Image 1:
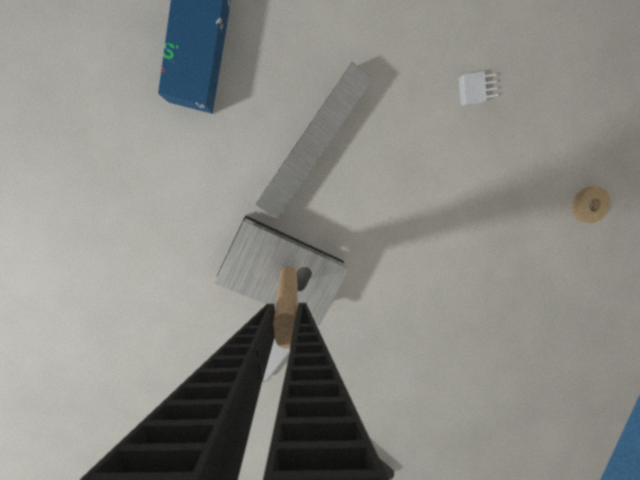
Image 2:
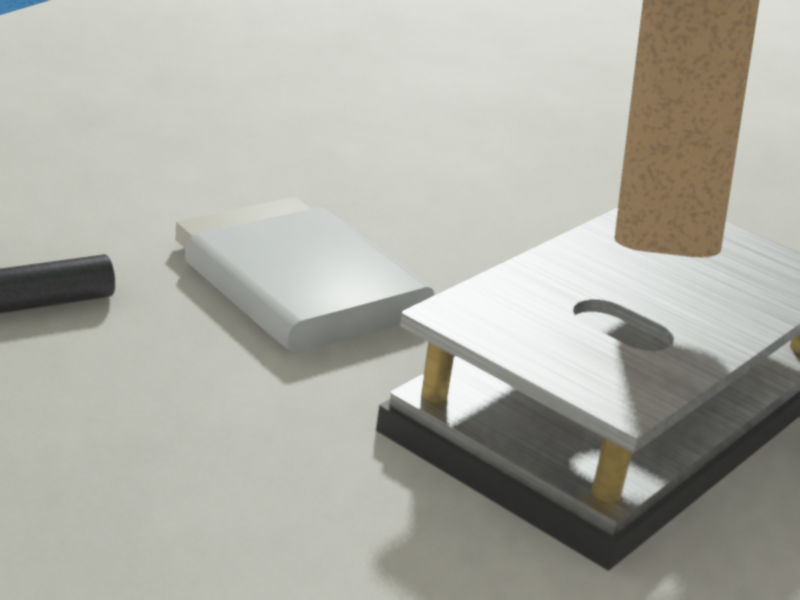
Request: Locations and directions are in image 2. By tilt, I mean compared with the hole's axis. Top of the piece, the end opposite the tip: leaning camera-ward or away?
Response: Away
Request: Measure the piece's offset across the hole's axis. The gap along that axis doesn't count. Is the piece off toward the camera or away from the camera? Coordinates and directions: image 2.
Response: away from the camera
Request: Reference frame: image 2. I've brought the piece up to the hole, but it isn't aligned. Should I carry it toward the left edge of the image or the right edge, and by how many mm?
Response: The left edge, 4.3 mm
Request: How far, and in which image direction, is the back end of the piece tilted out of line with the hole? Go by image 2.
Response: 5° to the left
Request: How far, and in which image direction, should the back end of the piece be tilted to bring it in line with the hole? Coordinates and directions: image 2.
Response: 5° to the right
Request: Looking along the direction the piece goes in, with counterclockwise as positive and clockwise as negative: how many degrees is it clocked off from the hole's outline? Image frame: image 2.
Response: 30°
